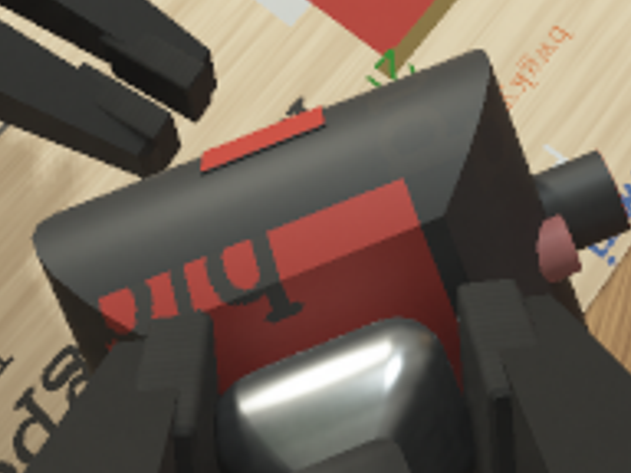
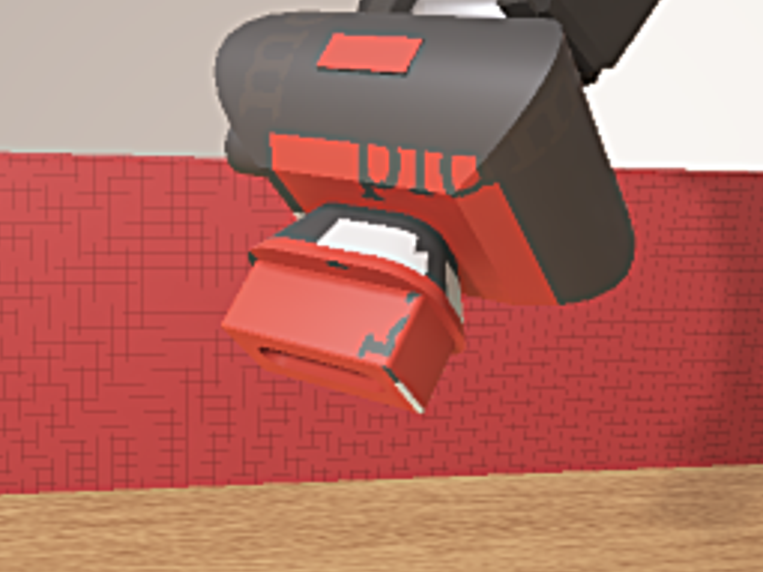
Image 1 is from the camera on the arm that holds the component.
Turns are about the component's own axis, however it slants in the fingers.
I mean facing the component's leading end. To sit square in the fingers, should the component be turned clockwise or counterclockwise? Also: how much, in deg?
Counterclockwise, 16°
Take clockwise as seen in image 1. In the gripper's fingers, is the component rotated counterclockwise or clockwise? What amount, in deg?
Counterclockwise, 16°
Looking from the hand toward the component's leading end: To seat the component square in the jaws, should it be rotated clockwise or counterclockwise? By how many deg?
Clockwise, 16°
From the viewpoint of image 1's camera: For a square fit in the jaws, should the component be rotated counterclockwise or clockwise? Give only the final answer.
Clockwise
